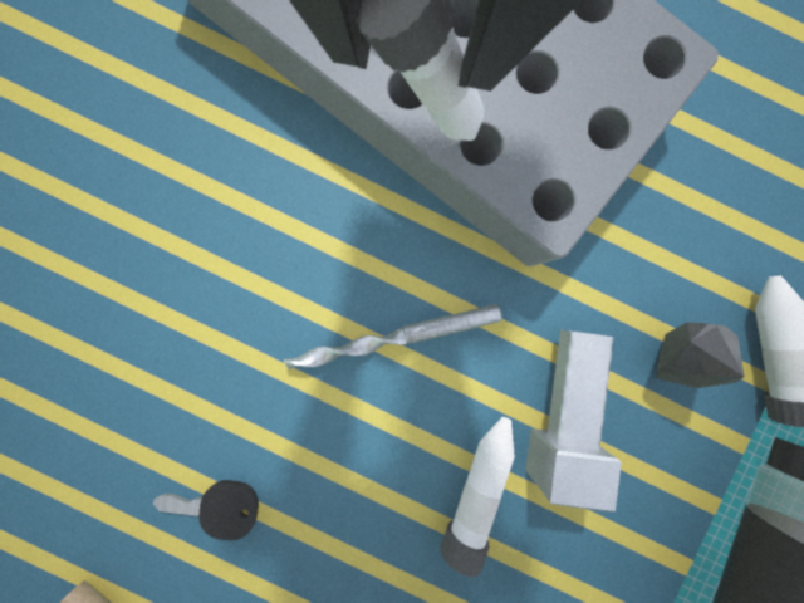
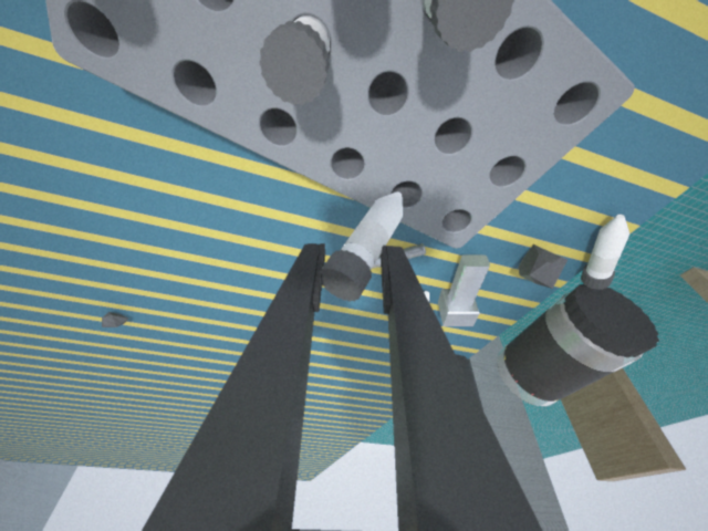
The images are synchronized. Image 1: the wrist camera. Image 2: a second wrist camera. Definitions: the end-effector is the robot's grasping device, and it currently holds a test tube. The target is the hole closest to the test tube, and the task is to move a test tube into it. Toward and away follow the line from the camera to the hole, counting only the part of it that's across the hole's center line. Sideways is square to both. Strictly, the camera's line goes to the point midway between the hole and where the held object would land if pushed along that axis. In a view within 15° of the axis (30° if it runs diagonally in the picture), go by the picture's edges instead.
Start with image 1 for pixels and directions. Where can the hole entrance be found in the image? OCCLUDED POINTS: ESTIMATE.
(481, 144)

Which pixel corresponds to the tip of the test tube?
(471, 135)

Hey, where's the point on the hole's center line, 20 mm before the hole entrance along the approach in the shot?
(497, 113)

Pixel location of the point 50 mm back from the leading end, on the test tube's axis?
(417, 34)

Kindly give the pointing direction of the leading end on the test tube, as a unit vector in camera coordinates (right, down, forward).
[0.43, 0.01, 0.90]

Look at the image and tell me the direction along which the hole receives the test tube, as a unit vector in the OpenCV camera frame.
[-0.01, 0.01, 1.00]

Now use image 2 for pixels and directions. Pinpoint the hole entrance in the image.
(406, 195)

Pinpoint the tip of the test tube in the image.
(398, 195)

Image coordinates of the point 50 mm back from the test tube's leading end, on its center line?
(353, 264)

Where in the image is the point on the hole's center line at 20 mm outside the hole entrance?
(410, 219)

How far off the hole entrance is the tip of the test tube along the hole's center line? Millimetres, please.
2 mm

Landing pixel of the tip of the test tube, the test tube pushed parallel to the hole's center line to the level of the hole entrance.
(397, 192)

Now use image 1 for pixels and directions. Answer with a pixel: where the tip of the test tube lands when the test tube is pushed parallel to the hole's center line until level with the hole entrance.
(470, 138)

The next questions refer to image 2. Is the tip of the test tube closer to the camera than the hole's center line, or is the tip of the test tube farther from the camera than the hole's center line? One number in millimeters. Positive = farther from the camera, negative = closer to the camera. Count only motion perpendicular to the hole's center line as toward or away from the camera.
-3

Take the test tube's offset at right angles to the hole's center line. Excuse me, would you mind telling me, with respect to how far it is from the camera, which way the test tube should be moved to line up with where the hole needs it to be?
Farther from the camera

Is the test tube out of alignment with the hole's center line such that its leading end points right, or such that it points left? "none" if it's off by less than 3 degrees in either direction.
right

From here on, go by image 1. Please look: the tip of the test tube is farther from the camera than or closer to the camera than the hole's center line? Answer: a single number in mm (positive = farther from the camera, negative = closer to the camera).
0
